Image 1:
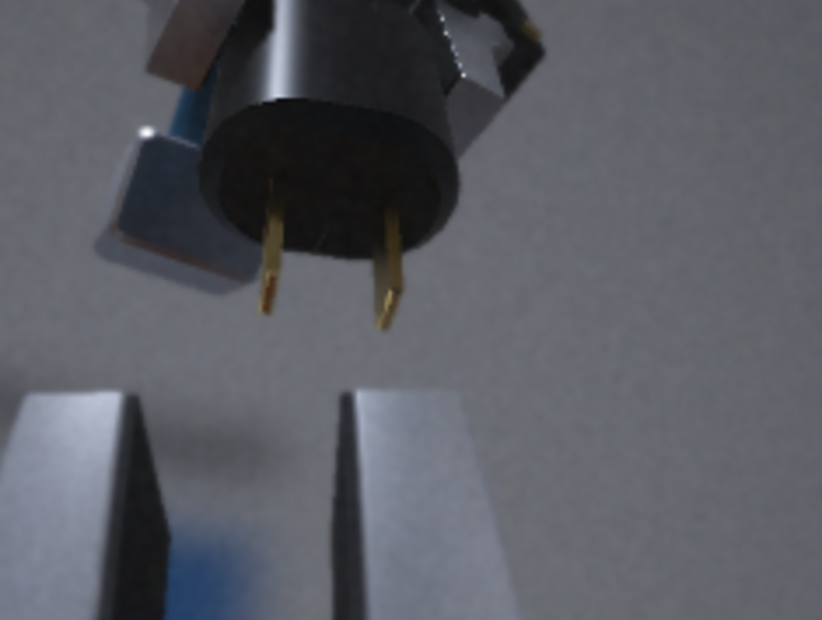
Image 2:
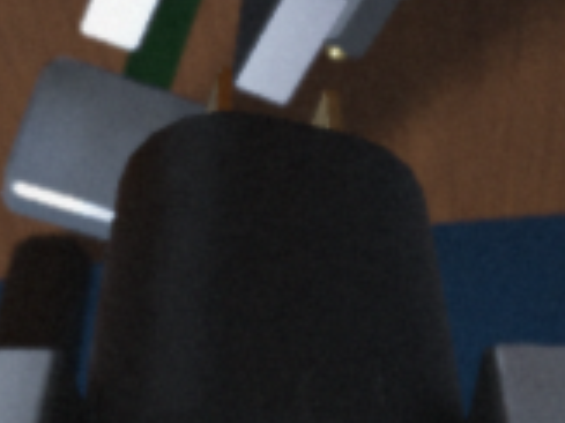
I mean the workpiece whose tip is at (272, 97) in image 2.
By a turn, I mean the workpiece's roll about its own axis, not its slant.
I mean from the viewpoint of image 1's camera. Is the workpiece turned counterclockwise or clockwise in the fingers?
Counterclockwise

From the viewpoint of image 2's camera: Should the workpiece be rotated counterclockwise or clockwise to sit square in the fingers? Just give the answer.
Counterclockwise
